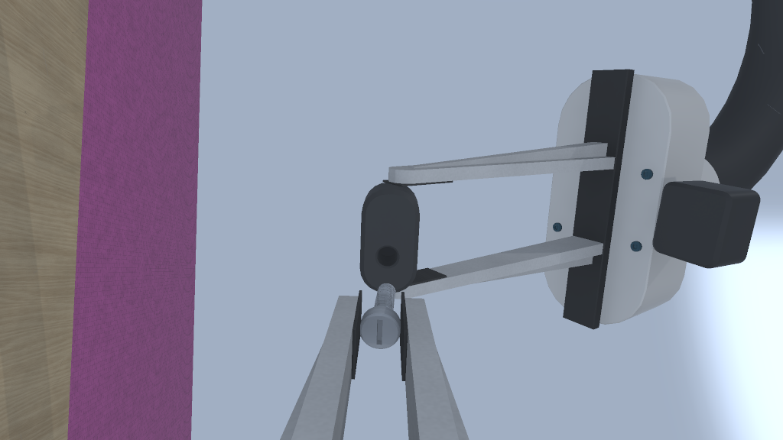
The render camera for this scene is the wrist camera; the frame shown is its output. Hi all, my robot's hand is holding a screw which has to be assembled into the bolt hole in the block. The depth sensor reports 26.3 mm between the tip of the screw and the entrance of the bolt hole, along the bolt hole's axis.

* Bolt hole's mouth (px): (387, 257)
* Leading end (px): (386, 291)
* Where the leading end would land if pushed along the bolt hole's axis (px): (388, 262)

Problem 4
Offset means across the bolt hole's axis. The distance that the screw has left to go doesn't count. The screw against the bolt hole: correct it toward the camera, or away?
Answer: toward the camera

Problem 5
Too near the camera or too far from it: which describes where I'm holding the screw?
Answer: Too far from it.
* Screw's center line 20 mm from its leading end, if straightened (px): (385, 321)
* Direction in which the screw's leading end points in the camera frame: [0.07, -0.31, 0.95]

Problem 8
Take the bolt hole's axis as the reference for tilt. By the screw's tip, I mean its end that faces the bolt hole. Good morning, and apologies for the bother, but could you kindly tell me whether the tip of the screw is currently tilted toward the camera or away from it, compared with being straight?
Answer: Toward

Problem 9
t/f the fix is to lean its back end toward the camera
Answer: true

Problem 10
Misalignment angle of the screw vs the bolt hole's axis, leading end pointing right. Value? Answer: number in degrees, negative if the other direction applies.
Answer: 3
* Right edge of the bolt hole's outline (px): (397, 257)
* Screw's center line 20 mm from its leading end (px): (380, 329)
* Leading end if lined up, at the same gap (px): (385, 285)
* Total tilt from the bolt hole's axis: 7 degrees
